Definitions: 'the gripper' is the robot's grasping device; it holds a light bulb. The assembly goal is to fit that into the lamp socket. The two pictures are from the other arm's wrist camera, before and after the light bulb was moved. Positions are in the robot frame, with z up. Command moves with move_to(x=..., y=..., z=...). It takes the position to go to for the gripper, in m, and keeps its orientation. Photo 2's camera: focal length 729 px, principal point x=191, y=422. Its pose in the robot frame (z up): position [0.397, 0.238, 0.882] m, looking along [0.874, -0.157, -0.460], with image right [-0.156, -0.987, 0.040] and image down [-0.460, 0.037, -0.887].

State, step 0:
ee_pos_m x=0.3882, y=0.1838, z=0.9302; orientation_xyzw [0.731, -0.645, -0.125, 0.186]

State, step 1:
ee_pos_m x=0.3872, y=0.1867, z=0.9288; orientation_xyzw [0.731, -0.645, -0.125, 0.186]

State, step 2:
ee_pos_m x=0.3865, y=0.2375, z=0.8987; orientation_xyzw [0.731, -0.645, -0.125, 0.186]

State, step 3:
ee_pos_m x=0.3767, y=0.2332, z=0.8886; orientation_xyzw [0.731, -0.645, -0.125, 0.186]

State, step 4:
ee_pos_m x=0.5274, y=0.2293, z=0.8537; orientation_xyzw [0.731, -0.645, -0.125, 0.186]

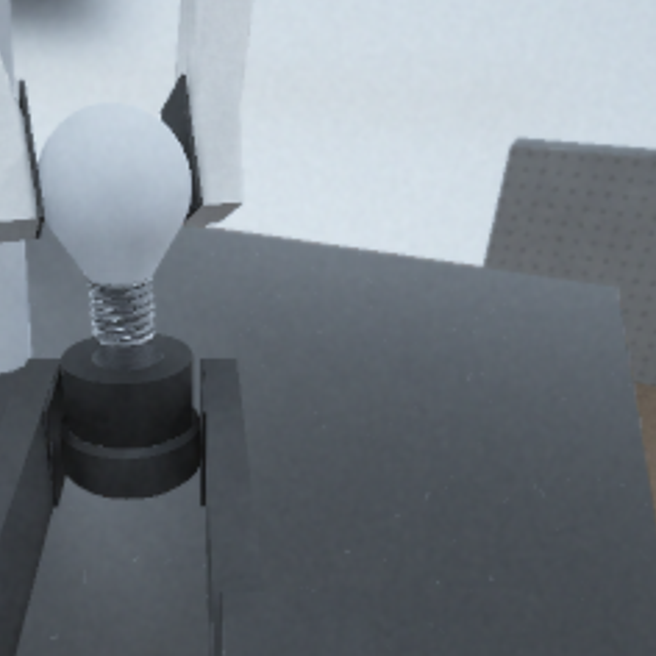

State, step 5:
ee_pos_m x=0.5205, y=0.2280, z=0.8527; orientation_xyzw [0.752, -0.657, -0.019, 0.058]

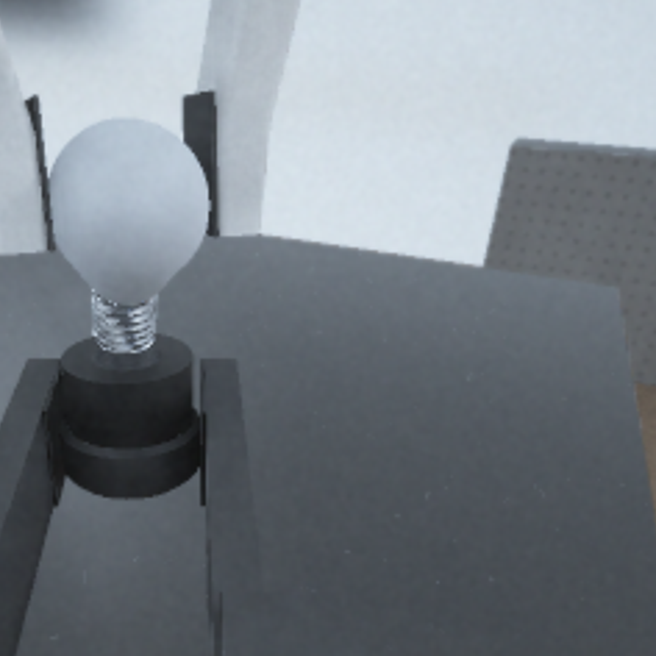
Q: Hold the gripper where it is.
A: move_to(x=0.5205, y=0.2280, z=0.8527)
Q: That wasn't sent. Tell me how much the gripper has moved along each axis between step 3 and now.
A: x=0.1438, y=-0.0052, z=-0.0359
